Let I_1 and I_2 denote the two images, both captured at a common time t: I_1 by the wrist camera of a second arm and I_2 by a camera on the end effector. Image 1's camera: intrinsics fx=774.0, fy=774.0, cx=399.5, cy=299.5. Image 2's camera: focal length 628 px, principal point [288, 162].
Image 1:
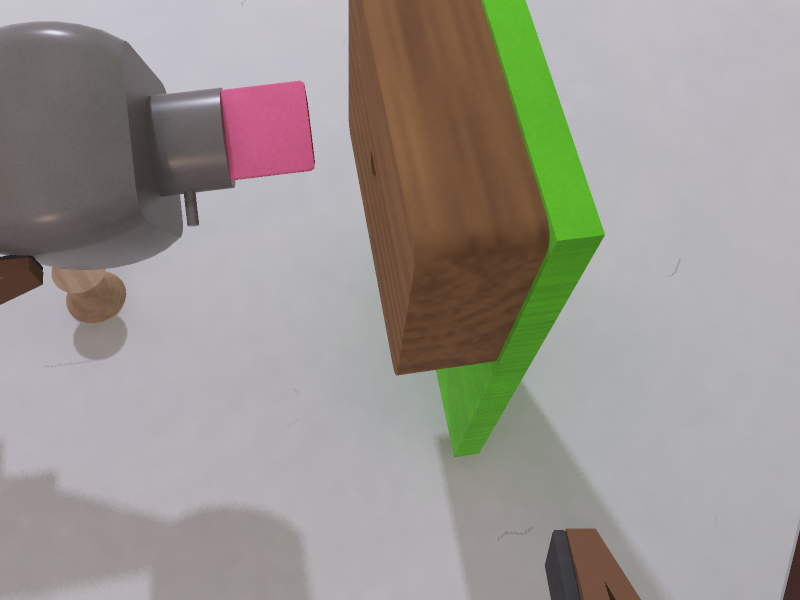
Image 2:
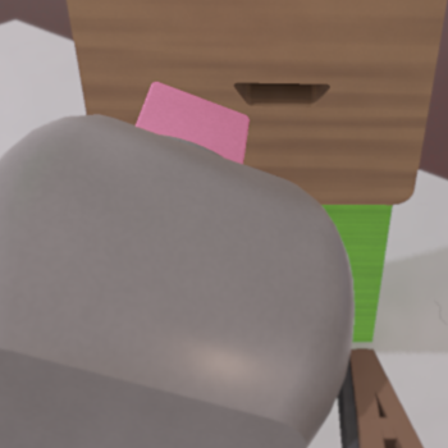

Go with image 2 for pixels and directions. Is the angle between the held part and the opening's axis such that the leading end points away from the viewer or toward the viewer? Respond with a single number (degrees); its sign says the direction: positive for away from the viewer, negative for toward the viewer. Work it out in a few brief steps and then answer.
Leading end at [198, 107]
50 mm back along its center line: [158, 260]
If it were straight, that would be at [171, 241]
The difference has a component of 20.8 px away from the viewer
At about 4.18 px/mm, that's 20.8 / 4.18 = 5.0 mm
Its back end leans asin(5.0 / 50) = 6° that way, so its leading end points toward the viewer
Answer: -6

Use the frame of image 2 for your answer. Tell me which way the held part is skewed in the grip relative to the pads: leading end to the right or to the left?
Right

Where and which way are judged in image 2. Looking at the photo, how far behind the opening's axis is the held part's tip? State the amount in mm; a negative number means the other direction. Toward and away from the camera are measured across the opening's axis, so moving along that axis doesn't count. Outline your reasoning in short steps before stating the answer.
Image 2: leading end at [198, 107], opening at [281, 95]
Image 1: leading end at [310, 127], opening at [377, 192]
Let g be the gap along the axis, d the offset away from image 2's camera, and s the offset to the right in image 2
s ≈ -20.9 mm
In image 2 it looks 2.6 mm out along the axis: 0.46 g + 0.88 d + 0.12 s = 2.6
In image 1 it looks 16.2 mm out along the axis: 0.99 g + 0.11 d - 0.06 s = 16.2
Solving: g = 15.3 mm, d = -2.2 mm
Answer: -2.2

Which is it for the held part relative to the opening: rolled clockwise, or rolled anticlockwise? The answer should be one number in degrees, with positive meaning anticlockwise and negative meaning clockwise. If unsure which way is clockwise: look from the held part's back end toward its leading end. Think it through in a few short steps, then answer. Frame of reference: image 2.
Across its leading end, its midline runs from [154, 91] to [242, 124]
Matched to the opening, that would run from [152, 106] to [245, 109]
So it's rolled about 22° clockwise
Answer: -22

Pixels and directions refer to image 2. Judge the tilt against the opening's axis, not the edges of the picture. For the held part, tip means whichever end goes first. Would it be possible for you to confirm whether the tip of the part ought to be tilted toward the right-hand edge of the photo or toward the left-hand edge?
It ought to be tilted toward the left-hand edge.

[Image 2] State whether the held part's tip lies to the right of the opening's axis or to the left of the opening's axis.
Left

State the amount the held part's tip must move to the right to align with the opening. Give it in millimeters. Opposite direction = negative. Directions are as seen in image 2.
+20.9
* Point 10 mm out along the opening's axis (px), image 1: [340, 196]
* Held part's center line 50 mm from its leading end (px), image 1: [126, 149]
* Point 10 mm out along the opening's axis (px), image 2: [282, 113]
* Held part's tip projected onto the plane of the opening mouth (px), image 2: [204, 80]
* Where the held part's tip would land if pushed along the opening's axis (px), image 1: [366, 122]

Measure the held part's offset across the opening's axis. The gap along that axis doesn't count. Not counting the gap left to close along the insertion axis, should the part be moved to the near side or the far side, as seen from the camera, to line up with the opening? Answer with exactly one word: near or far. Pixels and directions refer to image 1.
near

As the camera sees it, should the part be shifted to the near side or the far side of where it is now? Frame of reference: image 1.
the near side

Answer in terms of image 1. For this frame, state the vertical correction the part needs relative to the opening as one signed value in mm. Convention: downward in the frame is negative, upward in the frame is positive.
-19.0 mm

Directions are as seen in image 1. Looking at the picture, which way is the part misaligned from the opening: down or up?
Up
